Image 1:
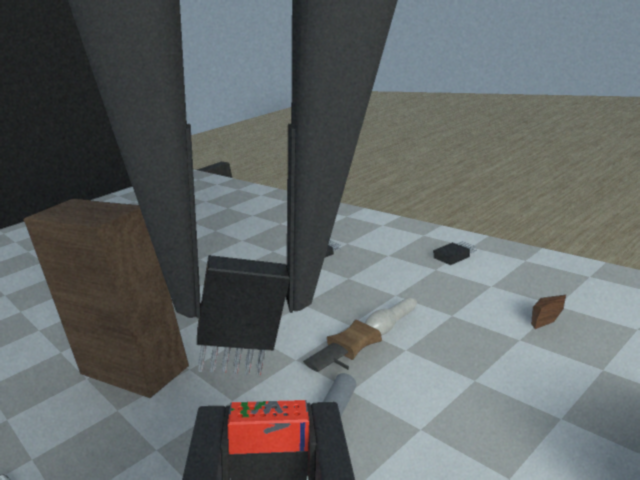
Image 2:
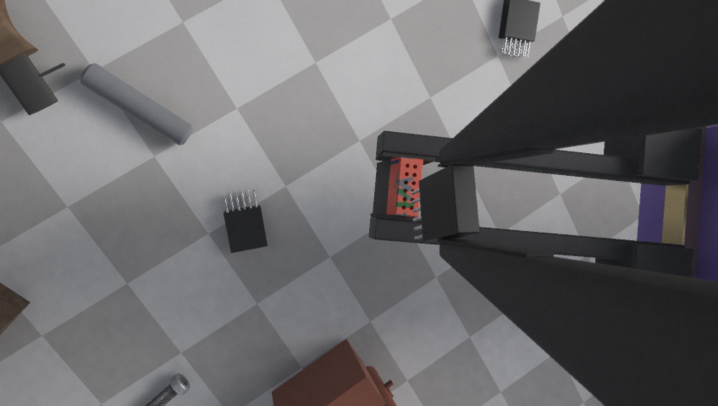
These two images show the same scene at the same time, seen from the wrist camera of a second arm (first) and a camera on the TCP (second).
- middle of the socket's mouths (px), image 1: (268, 410)
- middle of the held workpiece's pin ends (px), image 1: (229, 368)
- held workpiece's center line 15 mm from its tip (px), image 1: (240, 311)
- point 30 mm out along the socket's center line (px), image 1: (268, 292)
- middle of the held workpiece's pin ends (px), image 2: (418, 215)
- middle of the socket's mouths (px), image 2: (409, 186)
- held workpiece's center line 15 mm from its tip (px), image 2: (443, 206)
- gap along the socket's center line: 11 mm
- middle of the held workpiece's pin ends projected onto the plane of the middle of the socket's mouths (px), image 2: (404, 214)
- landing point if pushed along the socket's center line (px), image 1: (231, 409)
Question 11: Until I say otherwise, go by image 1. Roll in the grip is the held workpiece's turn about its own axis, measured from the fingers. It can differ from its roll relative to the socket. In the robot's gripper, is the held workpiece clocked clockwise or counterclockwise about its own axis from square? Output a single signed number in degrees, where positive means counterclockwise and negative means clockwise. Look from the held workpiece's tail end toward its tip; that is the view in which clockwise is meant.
-0.3
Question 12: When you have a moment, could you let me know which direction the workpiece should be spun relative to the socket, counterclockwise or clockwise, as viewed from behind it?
Clockwise
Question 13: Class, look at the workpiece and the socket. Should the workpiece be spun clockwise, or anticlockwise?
clockwise
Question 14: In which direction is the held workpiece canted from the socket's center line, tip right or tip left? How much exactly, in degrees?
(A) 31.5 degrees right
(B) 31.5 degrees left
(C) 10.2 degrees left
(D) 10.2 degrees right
C
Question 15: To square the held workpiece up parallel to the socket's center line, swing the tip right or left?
right
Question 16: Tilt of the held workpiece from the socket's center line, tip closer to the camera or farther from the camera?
farther
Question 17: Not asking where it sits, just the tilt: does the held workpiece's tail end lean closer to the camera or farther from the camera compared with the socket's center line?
closer
